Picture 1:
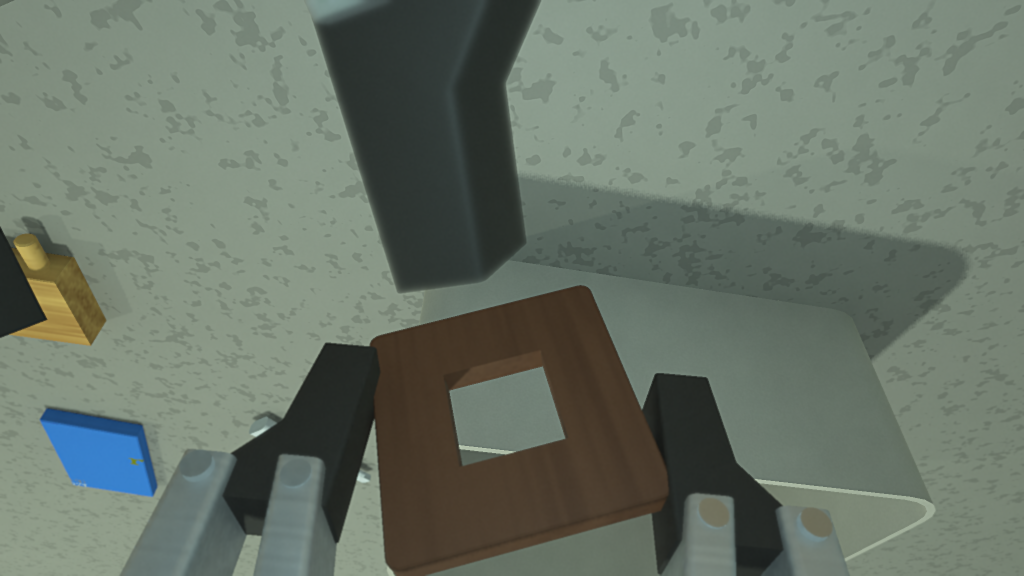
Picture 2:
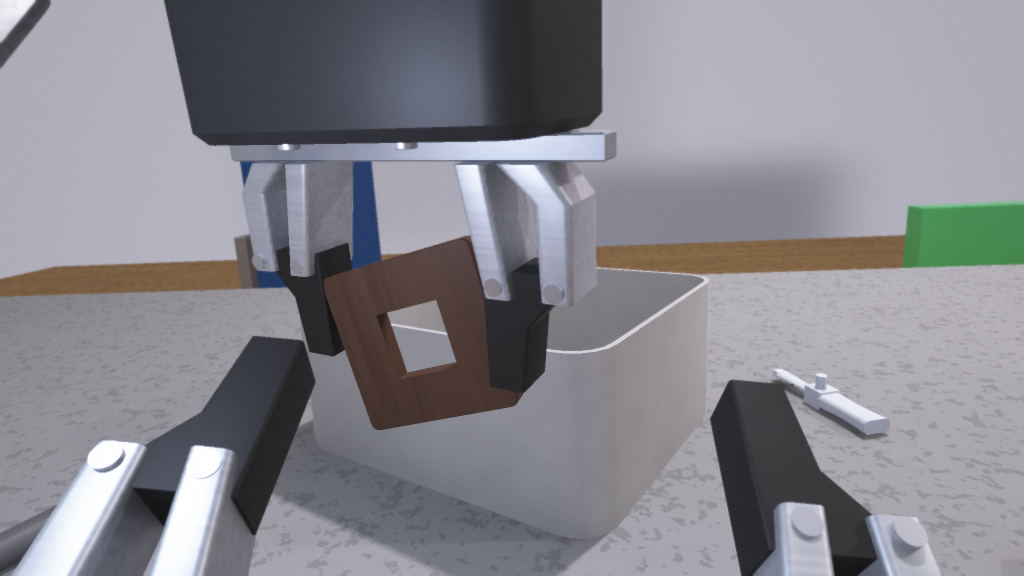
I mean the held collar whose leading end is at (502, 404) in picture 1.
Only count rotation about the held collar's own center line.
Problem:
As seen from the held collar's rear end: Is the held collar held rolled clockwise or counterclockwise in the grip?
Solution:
clockwise

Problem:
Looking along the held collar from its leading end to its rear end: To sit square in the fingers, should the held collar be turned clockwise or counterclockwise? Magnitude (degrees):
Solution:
clockwise, 17°

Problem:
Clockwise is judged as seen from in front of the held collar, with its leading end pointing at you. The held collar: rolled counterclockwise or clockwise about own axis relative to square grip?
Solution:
counterclockwise
